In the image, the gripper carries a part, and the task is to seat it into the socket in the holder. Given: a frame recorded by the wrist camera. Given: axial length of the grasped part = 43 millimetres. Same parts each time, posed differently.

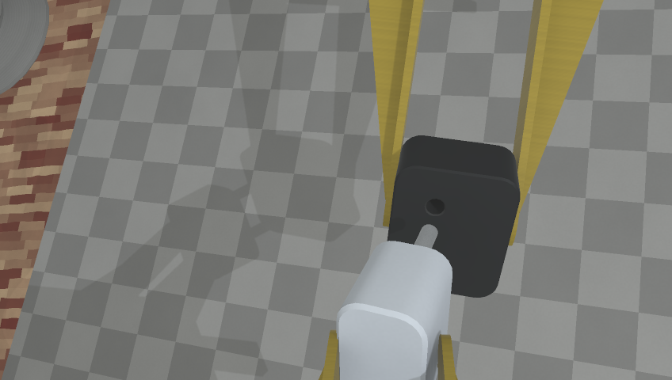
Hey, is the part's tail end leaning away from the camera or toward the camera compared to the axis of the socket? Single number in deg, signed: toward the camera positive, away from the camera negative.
+1

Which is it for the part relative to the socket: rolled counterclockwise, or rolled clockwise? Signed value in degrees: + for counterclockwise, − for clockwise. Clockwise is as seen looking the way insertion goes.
+5

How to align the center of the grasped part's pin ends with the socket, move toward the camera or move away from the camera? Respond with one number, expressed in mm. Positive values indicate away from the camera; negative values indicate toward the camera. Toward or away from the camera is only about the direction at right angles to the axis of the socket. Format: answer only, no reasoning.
0

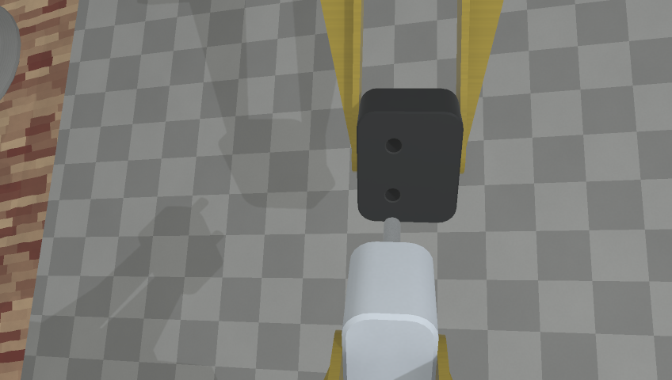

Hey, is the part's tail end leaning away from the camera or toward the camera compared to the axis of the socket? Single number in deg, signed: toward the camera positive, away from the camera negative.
0

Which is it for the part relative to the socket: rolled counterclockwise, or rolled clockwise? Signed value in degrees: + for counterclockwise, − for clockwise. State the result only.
0

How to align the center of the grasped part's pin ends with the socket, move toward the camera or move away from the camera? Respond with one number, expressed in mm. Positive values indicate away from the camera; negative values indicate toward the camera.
0

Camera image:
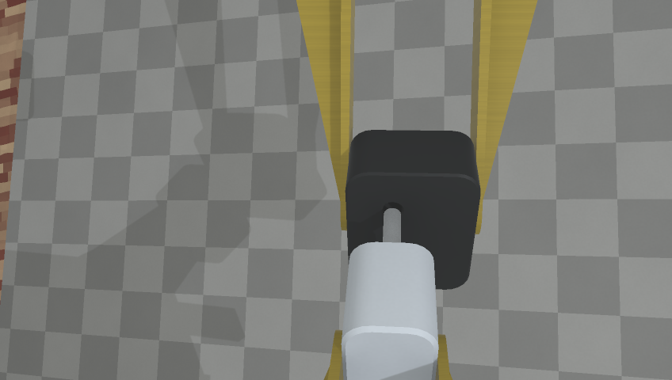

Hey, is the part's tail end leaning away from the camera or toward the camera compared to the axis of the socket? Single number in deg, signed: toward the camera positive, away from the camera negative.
0

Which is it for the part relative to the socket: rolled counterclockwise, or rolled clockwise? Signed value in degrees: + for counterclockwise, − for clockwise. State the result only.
0

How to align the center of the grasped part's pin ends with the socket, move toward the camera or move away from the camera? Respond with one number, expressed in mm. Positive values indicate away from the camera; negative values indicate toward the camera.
0

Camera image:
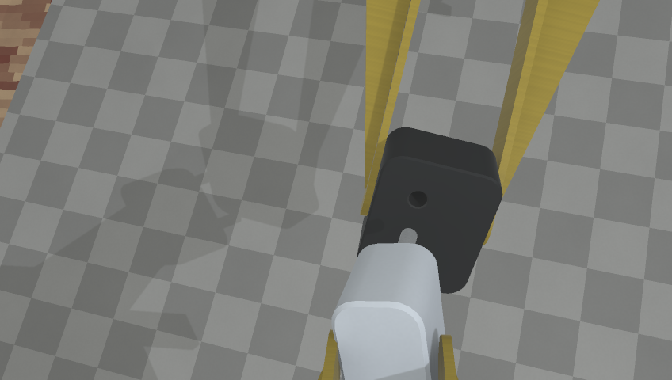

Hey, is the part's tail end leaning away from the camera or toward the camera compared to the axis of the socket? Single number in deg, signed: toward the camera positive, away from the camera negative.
+5

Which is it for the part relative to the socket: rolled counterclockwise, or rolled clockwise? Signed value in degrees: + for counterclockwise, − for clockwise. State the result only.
+22

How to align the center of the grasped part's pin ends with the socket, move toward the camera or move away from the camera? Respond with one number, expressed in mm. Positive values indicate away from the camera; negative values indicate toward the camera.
-5

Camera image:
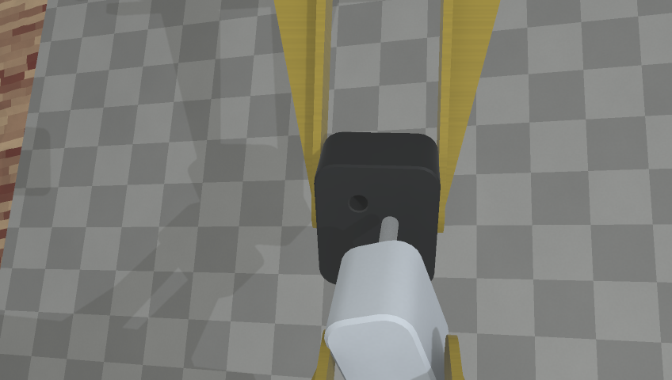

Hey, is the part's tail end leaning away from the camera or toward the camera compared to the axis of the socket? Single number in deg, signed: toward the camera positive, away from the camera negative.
-1

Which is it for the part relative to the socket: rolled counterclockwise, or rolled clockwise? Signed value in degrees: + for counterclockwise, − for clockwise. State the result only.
+19

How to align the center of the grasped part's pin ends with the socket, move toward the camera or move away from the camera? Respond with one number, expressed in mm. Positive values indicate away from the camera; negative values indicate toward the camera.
0
